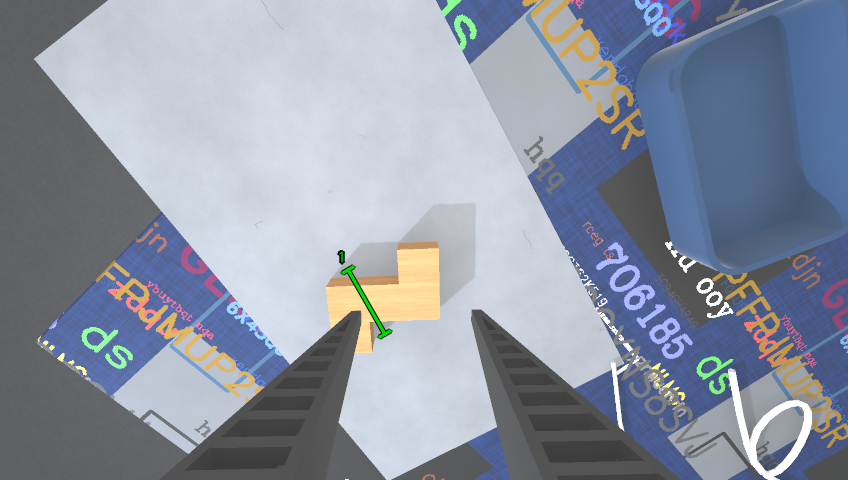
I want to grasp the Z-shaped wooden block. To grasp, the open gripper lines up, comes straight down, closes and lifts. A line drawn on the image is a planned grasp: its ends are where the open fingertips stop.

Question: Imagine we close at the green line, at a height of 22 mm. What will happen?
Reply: The fingers miss it, and close on air.
